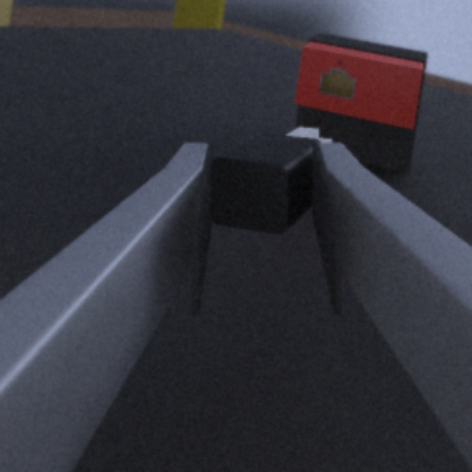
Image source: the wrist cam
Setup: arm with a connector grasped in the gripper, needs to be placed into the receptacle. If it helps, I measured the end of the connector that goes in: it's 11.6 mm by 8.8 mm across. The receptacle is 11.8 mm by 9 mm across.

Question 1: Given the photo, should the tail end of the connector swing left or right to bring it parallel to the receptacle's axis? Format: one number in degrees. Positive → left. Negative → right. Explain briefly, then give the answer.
Tip at [309, 150]
30 mm back along its center line: [265, 182]
If it were straight, that would be at [282, 187]
The difference has a component of 18.1 px left
At about 4.78 px/mm, that's 18.1 / 4.78 = 3.8 mm
Its tail end leans asin(3.8 / 30) = 7° that way, so its tip points right
Final answer: -7
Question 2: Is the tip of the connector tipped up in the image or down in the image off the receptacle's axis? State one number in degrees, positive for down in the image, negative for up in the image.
1
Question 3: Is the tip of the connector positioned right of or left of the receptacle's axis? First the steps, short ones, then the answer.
Tip at [309, 150], receptacle at [337, 85]
Gap along the axis ≈ 86.9 mm
Pushed straight in, it lands at [351, 92]
Its miss has a component of 14.2 px right
Scale that way ≈ 2.68 px/mm
Offset = 14.2 / 2.68 = 5.3 mm
Final answer: right
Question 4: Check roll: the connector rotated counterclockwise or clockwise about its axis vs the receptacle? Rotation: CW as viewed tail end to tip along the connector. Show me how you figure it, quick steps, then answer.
Across its tip, its midline runs from [309, 168] to [309, 132]
Matched to the receptacle, that would run from [306, 168] to [312, 132]
So it's rolled about 9° counterclockwise
Final answer: counterclockwise
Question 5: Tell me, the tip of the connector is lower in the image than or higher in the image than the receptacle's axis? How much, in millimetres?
lower, 2.2 mm
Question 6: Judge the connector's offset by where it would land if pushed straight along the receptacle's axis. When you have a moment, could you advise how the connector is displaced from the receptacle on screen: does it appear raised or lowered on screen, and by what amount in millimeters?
Lowered, 2.2 mm
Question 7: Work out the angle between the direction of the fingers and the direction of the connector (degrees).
23°
